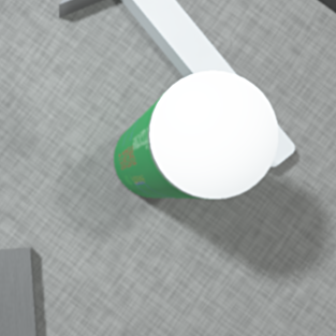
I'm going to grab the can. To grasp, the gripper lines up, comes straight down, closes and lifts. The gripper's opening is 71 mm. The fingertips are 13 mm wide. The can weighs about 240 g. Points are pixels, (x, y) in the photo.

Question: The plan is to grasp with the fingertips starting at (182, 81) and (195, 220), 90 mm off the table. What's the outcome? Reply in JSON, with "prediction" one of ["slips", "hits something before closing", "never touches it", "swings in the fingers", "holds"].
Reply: {"prediction": "holds"}
